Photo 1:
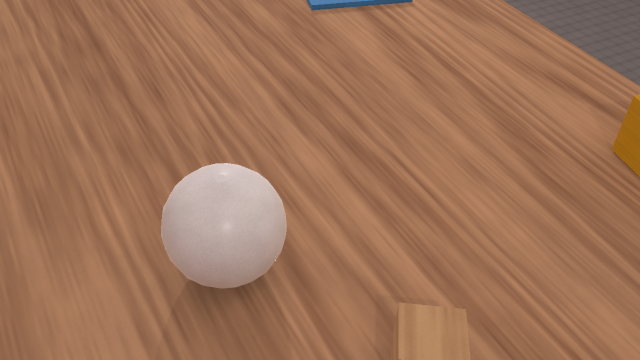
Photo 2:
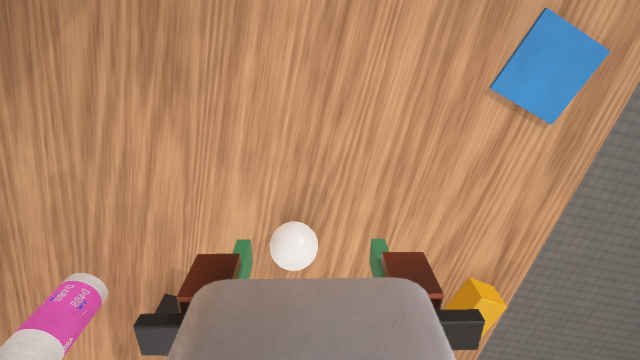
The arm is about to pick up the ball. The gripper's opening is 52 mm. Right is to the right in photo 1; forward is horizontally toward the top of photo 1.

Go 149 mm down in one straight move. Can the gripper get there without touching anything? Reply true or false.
true
